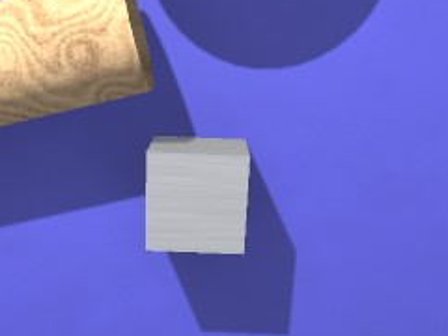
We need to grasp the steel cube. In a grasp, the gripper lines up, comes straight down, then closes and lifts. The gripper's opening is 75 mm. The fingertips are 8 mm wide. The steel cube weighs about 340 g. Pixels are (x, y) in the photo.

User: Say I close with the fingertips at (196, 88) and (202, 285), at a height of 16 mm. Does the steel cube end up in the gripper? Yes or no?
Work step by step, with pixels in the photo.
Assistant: Way in: clear.
The fingers overlap it by 19 mm from their tips.
Width at the pads: 35 mm
Once gripped, the pads press on it head-on.
Weight: about 340 g
Center of mass: (197, 192), 1 mm horizontally from the middle of where it's gripped
The pads can hold that.
Answer: Yes
